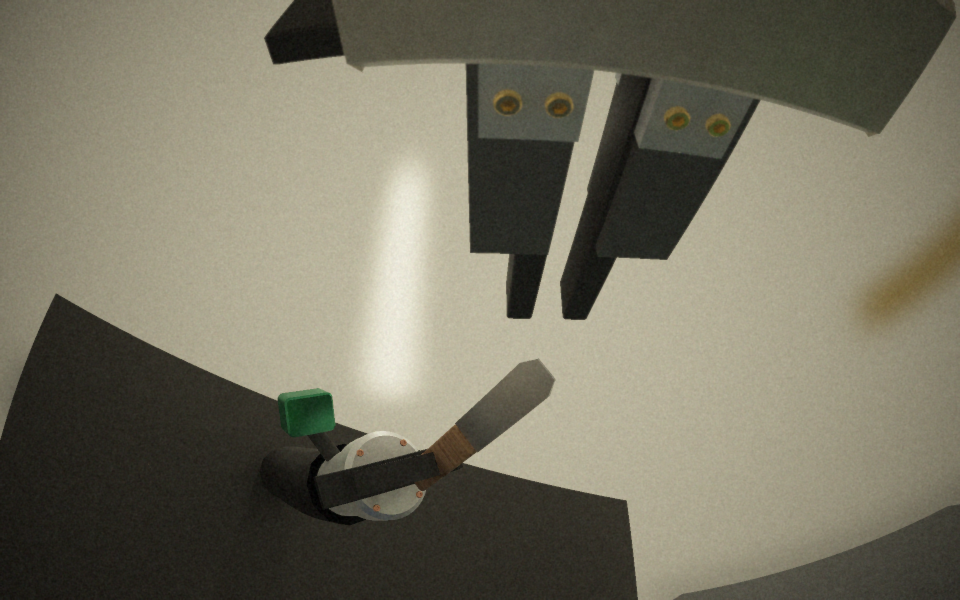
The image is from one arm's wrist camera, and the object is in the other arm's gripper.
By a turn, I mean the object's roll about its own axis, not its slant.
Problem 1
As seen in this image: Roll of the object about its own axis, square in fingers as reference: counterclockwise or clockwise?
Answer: counterclockwise
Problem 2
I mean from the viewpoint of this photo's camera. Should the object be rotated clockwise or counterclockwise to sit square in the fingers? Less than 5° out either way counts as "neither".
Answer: clockwise
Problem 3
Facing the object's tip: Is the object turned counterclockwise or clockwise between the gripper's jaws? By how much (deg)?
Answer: counterclockwise, 15°
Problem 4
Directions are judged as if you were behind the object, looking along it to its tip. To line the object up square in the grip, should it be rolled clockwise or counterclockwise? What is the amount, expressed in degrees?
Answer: counterclockwise, 15°
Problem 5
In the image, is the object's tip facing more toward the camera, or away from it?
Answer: toward
